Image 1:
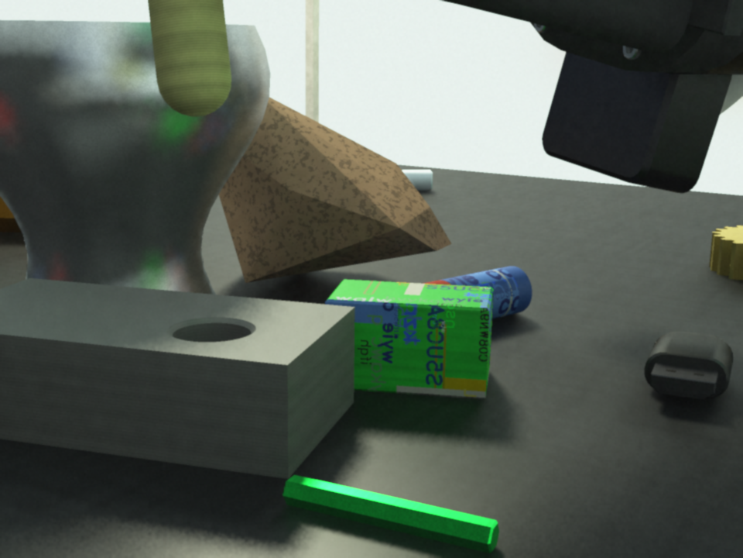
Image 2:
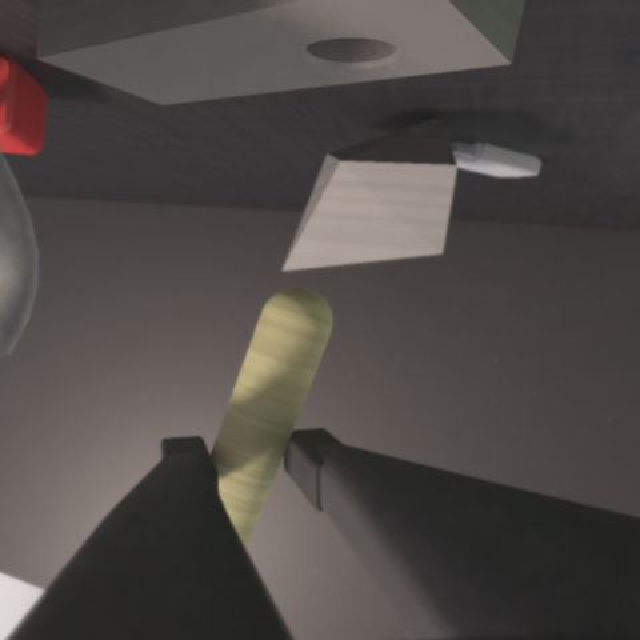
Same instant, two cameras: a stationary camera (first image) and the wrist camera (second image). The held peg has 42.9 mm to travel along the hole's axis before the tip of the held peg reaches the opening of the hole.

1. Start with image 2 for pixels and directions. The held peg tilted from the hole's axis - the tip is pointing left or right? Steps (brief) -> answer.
Tip at (308, 289)
30 mm back along its center line: (256, 427)
If it were straight, that would be at (284, 434)
The difference has a component of 28.7 px left
At about 4.93 px/mm, that's 28.7 / 4.93 = 5.8 mm
Its tail end leans asin(5.8 / 30) = 11° that way, so its tip points right
Answer: right

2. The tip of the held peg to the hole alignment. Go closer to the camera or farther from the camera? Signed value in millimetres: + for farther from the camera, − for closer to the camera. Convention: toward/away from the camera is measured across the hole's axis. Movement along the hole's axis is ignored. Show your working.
Image 2: tip at (308, 289), hole at (349, 54)
Image 1: tip at (198, 115), hole at (211, 329)
Let g be the gap along the axis, d the offset away from image 2's camera, and s the offset to the right in image 2
s ≈ -0.5 mm
In image 2 it looks 41.6 mm out along the axis: 0.96 g + 0.29 d = 41.6
In image 1 it looks -1.6 mm across the axis (right is positive): -0.81 d + 0.59 s = -1.6
Solving: g = 42.8 mm, d = 1.6 mm
Answer: -1.6
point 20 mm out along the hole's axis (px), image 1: (209, 232)
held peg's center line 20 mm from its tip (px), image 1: (186, 10)
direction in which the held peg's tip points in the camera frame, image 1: [0.10, 0.99, 0.07]
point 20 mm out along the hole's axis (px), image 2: (331, 168)
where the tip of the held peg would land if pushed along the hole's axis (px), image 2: (346, 57)
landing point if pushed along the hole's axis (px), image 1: (204, 330)

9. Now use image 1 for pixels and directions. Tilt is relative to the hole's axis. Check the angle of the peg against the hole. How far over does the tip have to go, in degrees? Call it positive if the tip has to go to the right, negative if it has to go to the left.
-5°

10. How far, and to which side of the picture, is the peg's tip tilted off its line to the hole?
5° to the right

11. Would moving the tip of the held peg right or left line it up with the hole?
right

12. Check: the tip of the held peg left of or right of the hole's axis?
left
